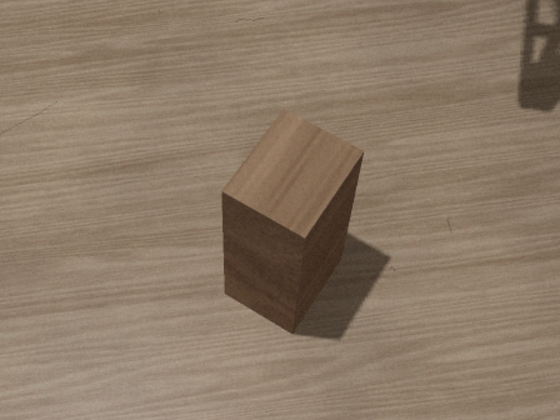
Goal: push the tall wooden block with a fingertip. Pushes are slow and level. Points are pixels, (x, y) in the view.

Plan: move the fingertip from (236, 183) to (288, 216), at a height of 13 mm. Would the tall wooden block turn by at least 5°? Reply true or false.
true
